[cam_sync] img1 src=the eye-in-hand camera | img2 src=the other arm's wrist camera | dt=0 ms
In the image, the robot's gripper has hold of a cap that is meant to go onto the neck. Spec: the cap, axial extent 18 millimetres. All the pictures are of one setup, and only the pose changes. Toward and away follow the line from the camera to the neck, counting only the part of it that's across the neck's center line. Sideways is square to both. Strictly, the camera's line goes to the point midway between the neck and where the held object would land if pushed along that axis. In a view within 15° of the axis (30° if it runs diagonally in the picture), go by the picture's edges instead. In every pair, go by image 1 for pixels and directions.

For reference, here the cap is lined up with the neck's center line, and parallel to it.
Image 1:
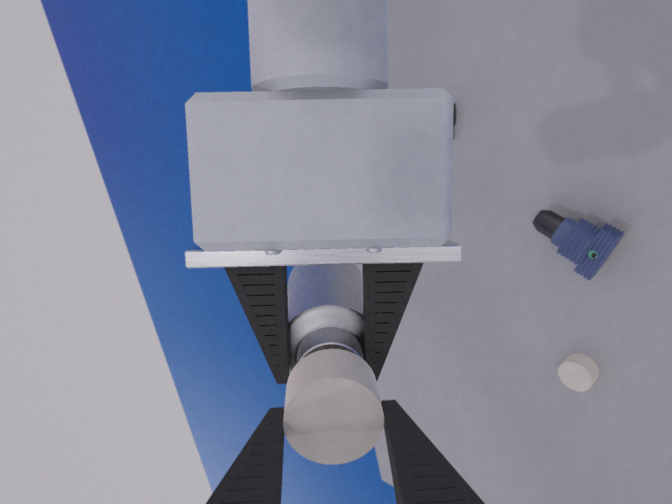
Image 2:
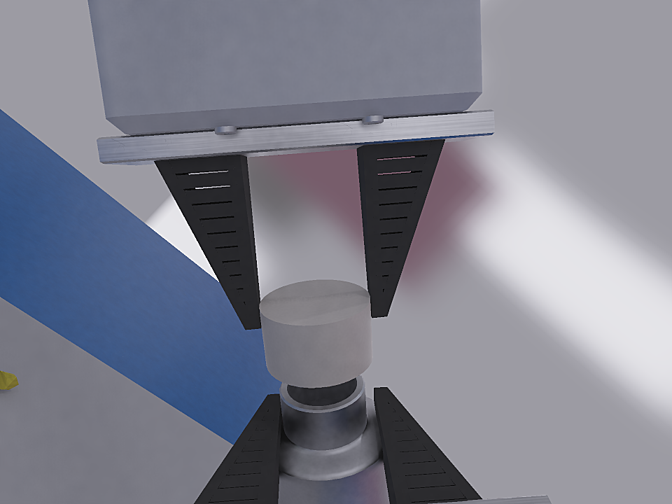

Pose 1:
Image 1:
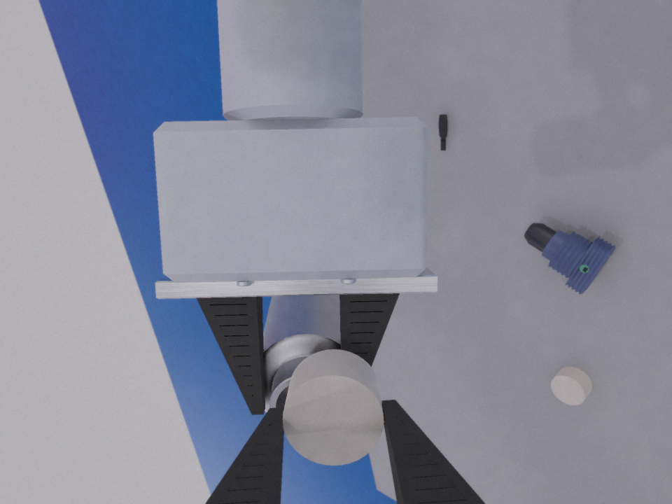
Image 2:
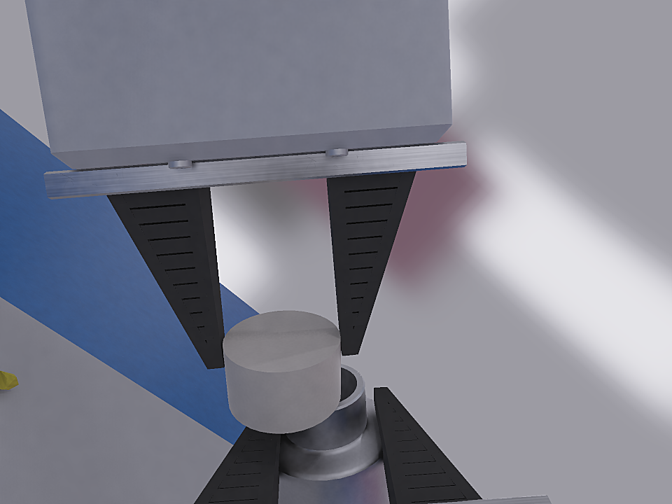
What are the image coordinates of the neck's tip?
(305, 407)

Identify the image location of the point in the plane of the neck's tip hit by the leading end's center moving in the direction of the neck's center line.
(333, 385)

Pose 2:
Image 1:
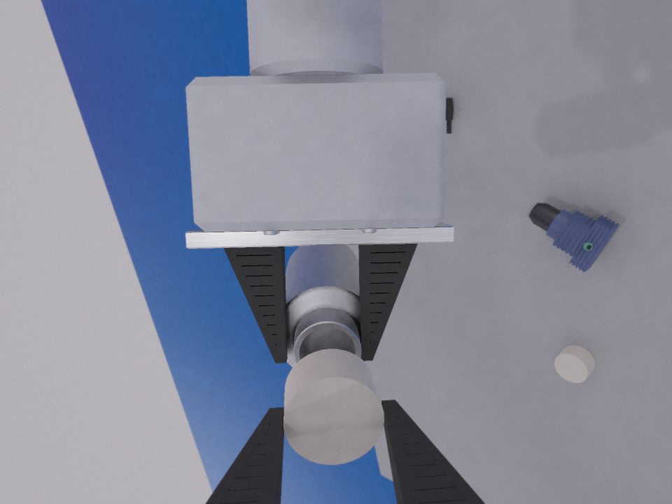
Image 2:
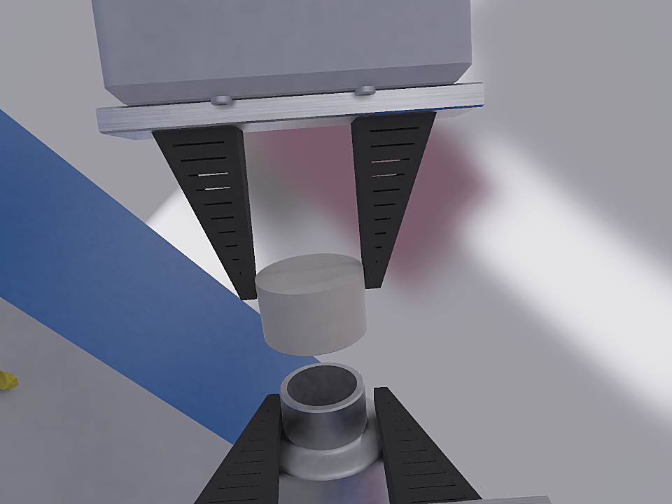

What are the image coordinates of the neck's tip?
(327, 353)

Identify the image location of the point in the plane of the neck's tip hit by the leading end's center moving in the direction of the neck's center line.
(329, 365)

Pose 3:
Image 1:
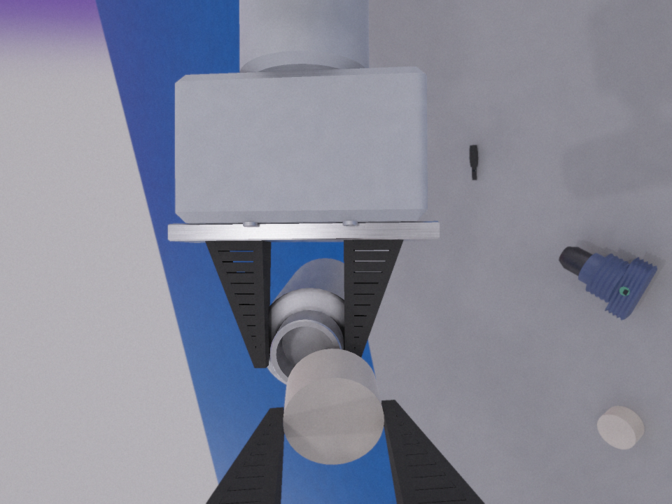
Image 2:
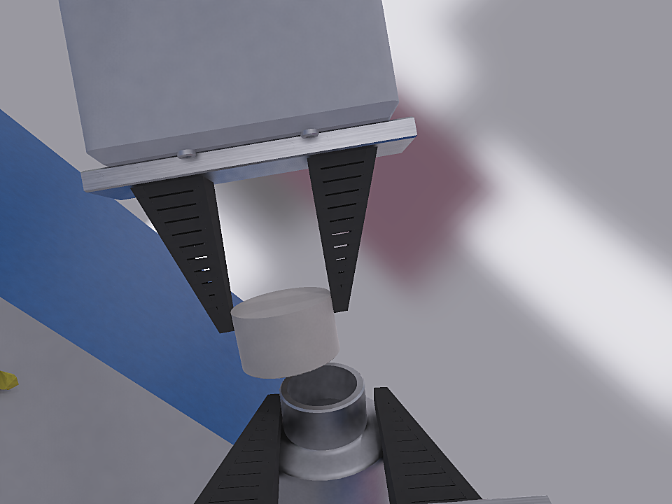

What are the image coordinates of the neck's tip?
(305, 355)

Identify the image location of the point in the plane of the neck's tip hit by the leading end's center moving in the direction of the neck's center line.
(332, 384)

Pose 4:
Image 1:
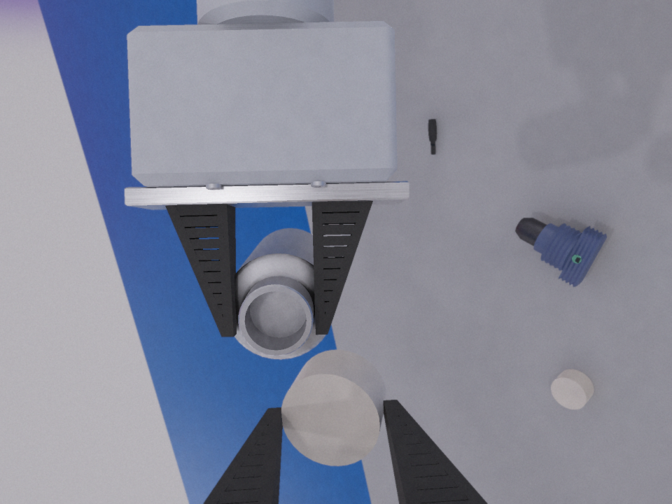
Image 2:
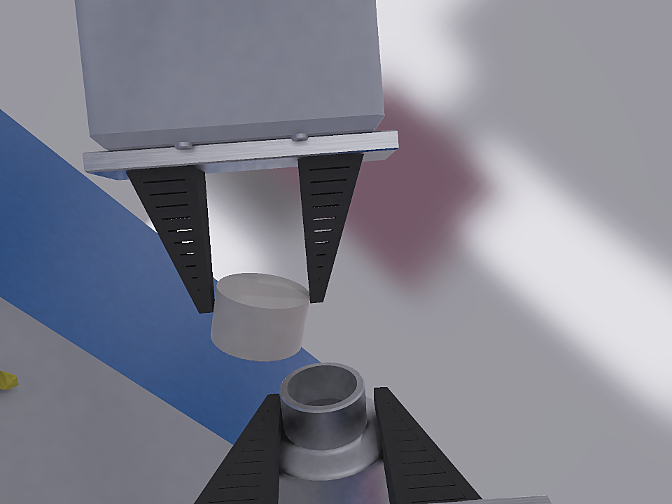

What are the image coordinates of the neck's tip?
(275, 321)

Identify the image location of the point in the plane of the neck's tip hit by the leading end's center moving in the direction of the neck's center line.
(340, 386)

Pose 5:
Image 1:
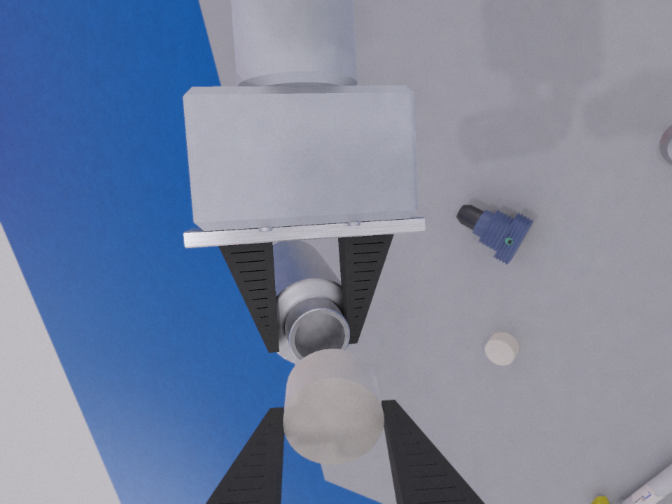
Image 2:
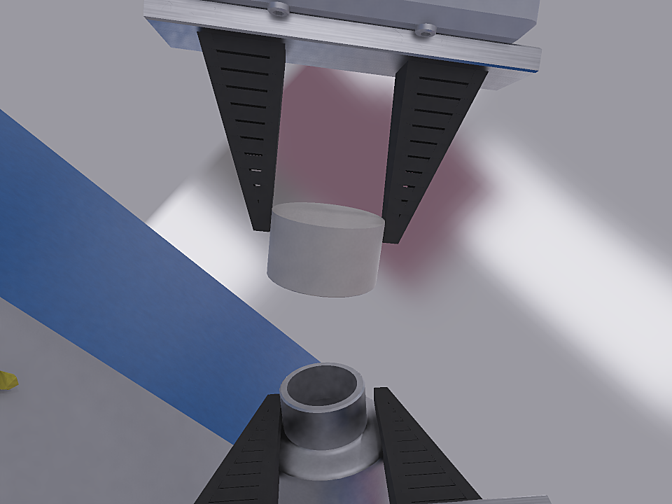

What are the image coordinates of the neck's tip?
(320, 338)

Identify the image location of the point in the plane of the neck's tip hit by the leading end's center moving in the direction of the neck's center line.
(314, 347)
